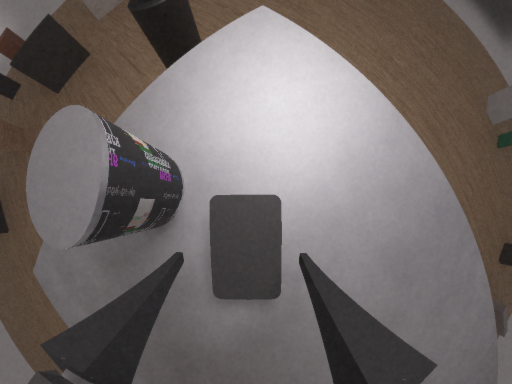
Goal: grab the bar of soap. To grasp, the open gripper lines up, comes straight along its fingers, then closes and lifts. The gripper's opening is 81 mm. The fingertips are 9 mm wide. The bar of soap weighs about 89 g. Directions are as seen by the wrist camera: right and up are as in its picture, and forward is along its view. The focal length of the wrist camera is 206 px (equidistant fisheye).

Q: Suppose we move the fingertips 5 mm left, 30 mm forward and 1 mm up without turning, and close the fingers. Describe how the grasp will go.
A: It's held firmly, and lifts cleanly.

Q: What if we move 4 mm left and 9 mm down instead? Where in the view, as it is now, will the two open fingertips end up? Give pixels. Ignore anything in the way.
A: (179, 268) and (293, 269)

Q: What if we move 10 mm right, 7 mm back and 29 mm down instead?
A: (197, 298) and (312, 297)

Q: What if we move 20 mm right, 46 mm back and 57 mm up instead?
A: (186, 166) and (360, 167)

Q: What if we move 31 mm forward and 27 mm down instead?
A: (197, 275) and (290, 275)

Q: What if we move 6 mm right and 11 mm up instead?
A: (190, 241) and (307, 241)

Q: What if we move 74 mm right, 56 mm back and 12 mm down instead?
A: (305, 320) and (432, 290)
